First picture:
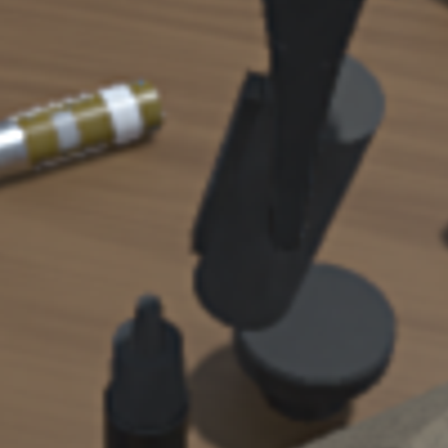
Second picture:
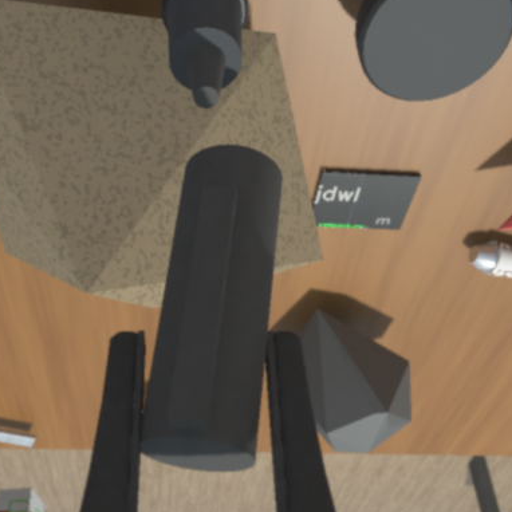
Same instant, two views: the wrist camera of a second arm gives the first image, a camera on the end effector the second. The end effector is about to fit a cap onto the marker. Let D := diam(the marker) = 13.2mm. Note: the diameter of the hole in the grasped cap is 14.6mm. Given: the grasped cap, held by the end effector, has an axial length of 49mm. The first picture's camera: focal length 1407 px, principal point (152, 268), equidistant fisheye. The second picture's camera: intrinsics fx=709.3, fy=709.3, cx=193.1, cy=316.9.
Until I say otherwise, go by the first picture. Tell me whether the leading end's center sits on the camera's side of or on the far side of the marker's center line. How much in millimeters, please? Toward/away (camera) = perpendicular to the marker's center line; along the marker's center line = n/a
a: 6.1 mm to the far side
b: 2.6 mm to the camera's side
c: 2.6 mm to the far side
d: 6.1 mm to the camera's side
c
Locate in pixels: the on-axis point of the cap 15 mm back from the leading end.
(265, 234)
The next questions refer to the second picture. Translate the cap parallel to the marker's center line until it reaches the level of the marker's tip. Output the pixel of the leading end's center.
(233, 167)
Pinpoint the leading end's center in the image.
(233, 175)
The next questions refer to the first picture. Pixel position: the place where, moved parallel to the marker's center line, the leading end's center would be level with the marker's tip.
(241, 295)
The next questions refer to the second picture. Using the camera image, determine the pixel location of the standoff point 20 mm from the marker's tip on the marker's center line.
(207, 186)
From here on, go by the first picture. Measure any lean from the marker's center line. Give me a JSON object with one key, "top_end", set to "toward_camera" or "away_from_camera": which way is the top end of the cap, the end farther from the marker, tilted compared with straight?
{"top_end": "toward_camera"}
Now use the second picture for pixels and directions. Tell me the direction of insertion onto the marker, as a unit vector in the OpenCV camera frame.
[0.00, -0.80, 0.60]
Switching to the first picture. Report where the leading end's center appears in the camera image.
(242, 287)
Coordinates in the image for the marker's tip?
(149, 302)
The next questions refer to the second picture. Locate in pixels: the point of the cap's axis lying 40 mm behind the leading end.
(203, 398)
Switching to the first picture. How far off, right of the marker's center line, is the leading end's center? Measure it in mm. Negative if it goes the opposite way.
14.7
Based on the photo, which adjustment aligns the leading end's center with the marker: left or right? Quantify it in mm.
Left, 14.7 mm
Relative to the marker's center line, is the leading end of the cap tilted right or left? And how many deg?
Left, 10°
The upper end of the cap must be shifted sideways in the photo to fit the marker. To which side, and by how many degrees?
Left, 10°
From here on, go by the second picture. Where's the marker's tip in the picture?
(206, 97)
